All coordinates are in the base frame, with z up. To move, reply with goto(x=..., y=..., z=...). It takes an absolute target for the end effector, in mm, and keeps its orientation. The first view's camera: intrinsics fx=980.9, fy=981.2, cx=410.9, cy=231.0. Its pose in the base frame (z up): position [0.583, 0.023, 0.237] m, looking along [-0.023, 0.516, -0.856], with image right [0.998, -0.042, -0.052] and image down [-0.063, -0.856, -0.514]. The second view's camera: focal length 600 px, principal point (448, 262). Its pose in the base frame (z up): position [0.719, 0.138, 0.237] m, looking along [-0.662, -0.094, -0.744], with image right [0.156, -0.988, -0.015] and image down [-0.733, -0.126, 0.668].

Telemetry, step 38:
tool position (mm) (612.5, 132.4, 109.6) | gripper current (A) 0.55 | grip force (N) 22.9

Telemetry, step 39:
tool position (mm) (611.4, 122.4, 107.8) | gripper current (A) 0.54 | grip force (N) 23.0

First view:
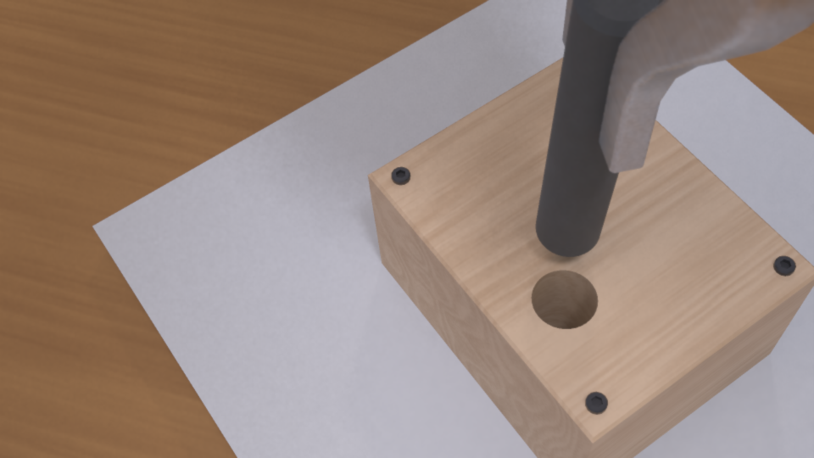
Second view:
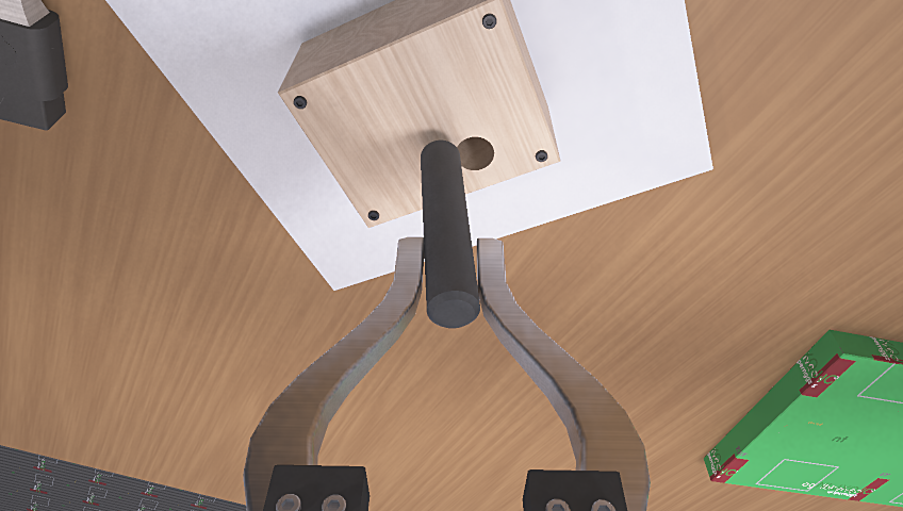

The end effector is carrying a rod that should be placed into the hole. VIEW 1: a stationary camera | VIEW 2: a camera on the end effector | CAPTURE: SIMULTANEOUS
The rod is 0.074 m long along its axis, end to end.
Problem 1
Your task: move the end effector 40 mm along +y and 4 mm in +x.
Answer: goto(x=615.4, y=162.4, z=107.8)
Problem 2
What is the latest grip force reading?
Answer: 23.0 N
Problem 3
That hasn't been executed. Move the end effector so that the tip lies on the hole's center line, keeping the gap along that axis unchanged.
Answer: goto(x=609.9, y=110.0, z=107.8)
